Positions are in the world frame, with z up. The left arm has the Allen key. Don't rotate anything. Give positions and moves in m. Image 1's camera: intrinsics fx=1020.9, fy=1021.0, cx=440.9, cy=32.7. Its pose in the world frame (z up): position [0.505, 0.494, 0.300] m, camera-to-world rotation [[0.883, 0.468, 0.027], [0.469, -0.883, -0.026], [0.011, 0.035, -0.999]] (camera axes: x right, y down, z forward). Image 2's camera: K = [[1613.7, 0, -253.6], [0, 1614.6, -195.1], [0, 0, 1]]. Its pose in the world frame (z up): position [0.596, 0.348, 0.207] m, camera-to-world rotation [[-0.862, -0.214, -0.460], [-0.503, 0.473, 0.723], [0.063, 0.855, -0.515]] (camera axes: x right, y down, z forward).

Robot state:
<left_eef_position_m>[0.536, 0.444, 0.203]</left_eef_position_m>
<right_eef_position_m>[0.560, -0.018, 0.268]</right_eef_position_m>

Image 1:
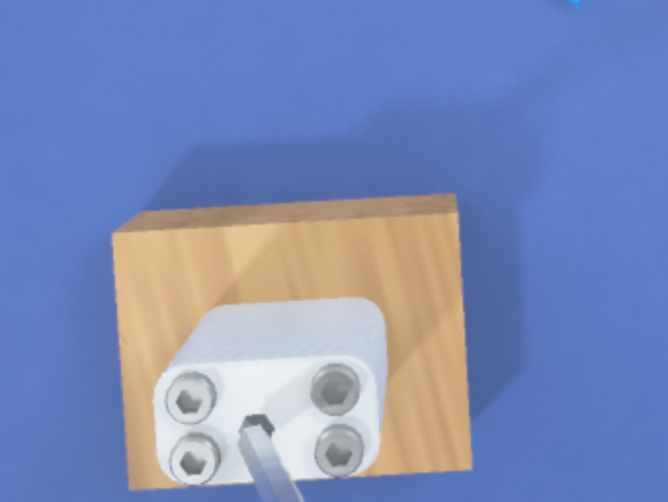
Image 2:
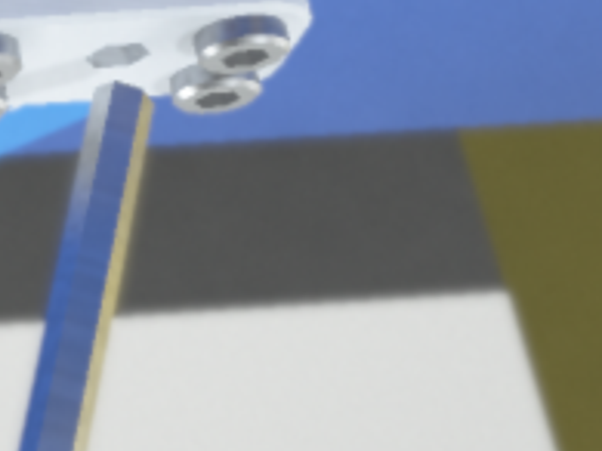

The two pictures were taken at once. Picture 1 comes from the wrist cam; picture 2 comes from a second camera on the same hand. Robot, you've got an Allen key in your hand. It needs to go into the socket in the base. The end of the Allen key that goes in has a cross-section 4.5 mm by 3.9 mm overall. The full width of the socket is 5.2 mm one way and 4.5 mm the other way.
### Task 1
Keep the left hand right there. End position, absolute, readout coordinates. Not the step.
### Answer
[0.536, 0.444, 0.203]
